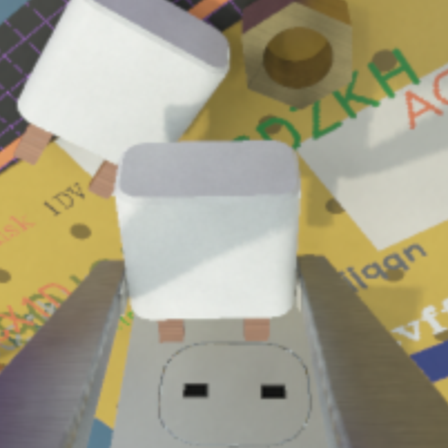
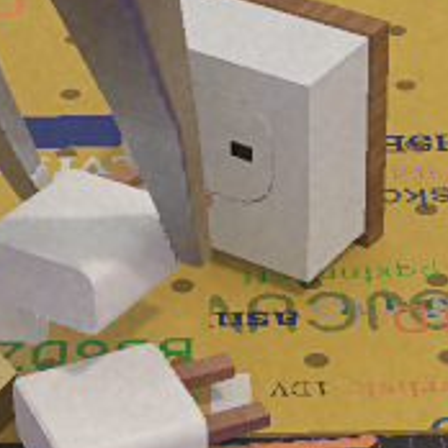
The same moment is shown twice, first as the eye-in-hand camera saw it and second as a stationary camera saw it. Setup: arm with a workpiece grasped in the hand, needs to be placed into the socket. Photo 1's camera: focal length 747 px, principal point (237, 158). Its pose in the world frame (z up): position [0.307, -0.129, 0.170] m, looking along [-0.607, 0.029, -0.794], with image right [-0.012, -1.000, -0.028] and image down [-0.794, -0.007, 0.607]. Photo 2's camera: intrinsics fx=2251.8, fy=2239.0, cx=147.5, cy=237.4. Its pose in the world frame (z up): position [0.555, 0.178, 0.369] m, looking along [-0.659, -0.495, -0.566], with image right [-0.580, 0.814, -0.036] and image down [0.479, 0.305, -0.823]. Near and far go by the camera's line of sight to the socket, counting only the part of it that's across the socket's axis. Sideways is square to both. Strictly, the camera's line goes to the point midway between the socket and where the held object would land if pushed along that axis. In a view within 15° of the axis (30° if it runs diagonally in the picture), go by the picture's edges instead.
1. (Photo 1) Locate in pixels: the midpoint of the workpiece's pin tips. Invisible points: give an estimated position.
(214, 336)
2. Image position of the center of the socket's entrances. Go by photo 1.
(234, 390)
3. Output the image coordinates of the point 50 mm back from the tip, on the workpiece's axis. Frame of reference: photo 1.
(209, 192)
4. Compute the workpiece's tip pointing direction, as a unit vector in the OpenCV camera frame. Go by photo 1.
[0.01, 0.78, 0.62]
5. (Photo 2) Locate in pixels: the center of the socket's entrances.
(208, 140)
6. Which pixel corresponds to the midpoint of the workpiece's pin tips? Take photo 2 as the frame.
(168, 183)
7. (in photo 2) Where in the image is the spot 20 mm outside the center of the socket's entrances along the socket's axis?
(166, 173)
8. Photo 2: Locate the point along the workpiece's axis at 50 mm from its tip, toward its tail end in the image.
(52, 272)
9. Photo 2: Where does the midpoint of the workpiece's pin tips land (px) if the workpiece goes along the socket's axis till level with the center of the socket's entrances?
(222, 140)
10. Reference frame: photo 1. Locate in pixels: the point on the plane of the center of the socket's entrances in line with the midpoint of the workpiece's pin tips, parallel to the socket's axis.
(217, 395)
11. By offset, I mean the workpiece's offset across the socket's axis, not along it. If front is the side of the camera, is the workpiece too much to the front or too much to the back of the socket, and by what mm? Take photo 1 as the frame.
Too much to the front, 1.2 mm.
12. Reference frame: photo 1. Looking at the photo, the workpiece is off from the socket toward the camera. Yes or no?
Yes
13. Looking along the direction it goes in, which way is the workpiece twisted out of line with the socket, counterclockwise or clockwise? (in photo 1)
It's twisted 3° counterclockwise out of line.
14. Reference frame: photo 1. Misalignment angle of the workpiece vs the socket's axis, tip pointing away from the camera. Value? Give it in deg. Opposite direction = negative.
+1
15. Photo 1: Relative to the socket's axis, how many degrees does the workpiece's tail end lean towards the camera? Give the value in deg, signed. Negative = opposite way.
+1
